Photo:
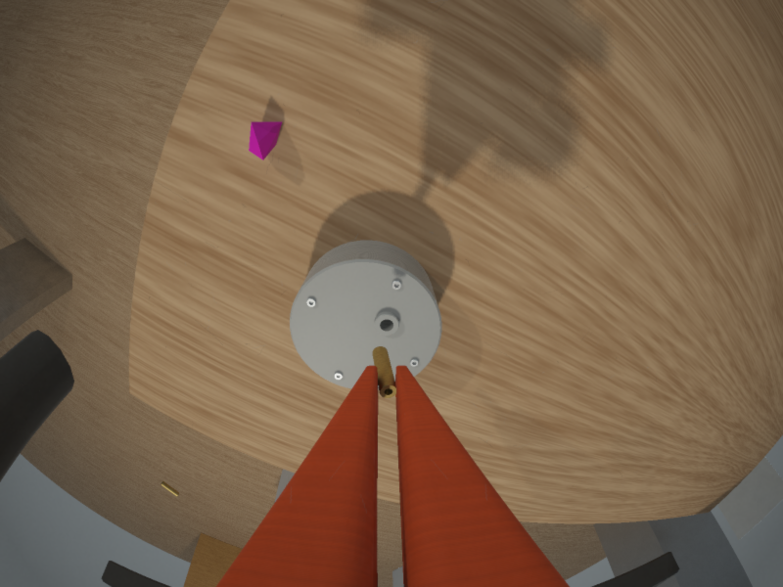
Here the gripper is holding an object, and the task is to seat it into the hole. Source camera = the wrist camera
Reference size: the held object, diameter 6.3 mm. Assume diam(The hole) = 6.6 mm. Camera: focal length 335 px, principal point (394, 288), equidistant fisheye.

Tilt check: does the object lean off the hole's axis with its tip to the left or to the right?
left

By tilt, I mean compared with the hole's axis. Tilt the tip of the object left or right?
Right

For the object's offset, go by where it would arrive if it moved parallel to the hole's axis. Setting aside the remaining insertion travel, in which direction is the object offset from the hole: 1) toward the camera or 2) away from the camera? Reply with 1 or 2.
1

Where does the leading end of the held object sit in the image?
(379, 352)

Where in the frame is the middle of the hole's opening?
(386, 325)

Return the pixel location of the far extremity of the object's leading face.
(379, 358)

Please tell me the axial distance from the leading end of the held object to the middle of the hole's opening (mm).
25.6 mm

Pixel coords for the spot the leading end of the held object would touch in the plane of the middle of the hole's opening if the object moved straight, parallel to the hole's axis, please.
(380, 321)

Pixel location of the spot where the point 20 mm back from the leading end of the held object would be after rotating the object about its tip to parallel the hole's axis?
(379, 384)
